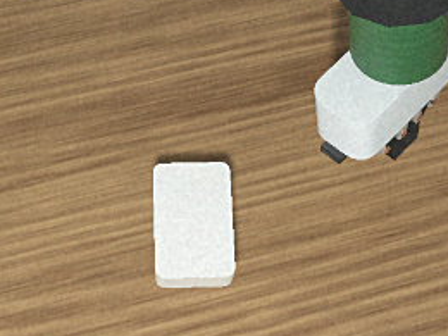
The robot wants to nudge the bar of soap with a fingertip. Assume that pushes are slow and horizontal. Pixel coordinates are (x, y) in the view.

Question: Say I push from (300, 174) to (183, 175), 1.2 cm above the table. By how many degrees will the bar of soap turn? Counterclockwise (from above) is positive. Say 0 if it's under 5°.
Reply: 42
